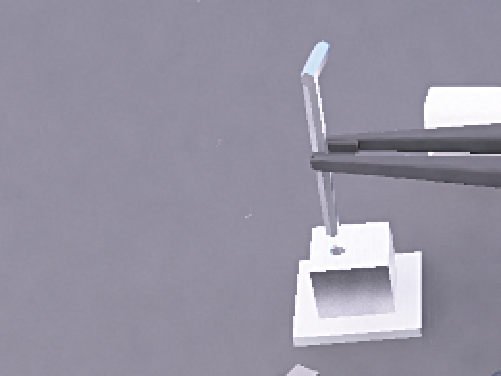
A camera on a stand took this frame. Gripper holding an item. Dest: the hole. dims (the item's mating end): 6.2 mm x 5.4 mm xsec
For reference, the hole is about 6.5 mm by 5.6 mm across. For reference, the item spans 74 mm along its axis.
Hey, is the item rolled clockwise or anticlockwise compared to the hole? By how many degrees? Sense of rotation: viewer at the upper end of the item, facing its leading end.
Can't tell exactly from this view: somewhere between 43° clockwise and 6° anticlockwise. A closer look or another angle would help.
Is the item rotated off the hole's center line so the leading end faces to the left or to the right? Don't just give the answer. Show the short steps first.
Leading end at (333, 234)
50 mm back along its center line: (316, 124)
If it were straight, that would be at (314, 133)
The difference has a component of 3.4 px to the right
At about 2.57 px/mm, that's 3.4 / 2.57 = 1.3 mm
Its upper end leans asin(1.3 / 50) = 1° that way, so its leading end points to the left
=> left
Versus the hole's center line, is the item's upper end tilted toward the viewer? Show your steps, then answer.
Leading end at (333, 234)
50 mm back along its center line: (316, 124)
If it were straight, that would be at (314, 133)
The difference has a component of 9.2 px away from the viewer
At about 1.45 px/mm, that's 9.2 / 1.45 = 6.3 mm
Its upper end leans asin(6.3 / 50) = 7° that way, so its leading end points toward the viewer
=> no
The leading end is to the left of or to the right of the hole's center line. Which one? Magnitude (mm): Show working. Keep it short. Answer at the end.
Leading end at (333, 234), hole at (337, 249)
Gap along the axis ≈ 10.3 mm
Pushed straight in, it lands at (336, 253)
Its miss has a component of 1.9 px to the left
Scale that way ≈ 2.41 px/mm
Offset = 1.9 / 2.41 = 0.8 mm
=> left, 0.8 mm
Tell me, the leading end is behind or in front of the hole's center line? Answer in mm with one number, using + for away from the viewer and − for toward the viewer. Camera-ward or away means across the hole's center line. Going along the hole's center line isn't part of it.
-2.7
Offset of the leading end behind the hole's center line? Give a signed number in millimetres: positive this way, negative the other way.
-2.7
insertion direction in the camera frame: [0.07, 0.72, 0.69]
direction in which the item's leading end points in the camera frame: [0.07, 0.81, 0.59]
